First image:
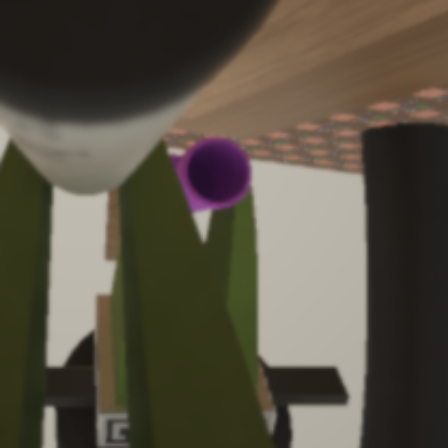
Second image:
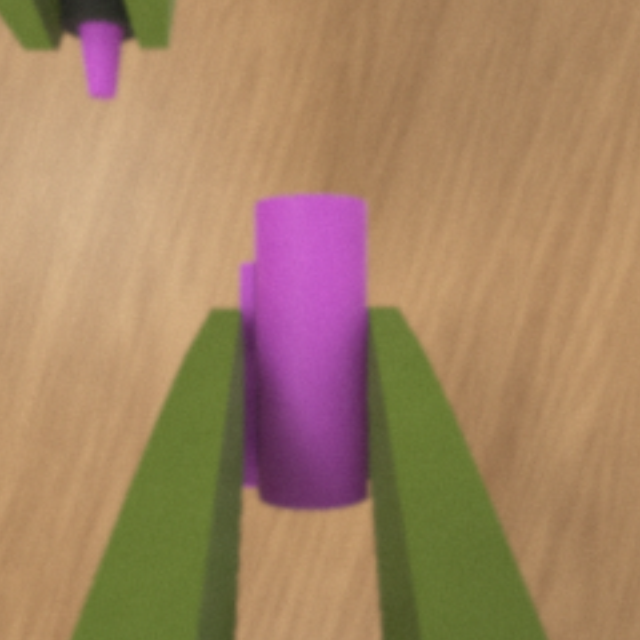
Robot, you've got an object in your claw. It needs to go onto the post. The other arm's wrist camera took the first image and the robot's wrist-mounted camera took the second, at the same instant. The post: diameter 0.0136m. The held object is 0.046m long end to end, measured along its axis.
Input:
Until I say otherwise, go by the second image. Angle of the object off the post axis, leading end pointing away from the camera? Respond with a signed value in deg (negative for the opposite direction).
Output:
+1

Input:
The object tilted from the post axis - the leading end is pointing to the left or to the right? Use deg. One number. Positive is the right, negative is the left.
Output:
+1

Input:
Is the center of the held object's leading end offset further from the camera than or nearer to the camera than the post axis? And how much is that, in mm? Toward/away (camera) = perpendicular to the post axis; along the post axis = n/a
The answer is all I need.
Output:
nearer, 5.7 mm

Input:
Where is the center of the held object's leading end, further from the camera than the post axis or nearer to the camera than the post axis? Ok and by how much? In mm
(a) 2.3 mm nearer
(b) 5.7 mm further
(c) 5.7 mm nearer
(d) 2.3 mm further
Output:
c

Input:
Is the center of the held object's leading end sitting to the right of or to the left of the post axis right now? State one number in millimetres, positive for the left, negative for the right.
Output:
-32.3

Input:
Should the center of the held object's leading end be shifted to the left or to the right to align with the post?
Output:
left
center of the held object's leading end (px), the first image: (217, 171)
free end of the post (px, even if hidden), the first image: (86, 157)
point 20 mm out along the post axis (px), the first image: (86, 166)
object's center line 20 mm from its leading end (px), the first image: (201, 178)
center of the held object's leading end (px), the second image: (310, 202)
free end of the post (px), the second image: (102, 96)
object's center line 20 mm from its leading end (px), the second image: (311, 329)
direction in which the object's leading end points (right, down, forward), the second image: [-0.01, -1.00, 0.01]
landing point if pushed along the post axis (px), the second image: (307, 90)
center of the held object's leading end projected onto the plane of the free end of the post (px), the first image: (234, 164)

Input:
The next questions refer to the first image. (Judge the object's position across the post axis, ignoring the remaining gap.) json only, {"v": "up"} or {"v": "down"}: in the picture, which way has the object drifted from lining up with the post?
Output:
{"v": "down"}

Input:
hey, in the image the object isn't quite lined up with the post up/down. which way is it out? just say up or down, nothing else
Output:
down
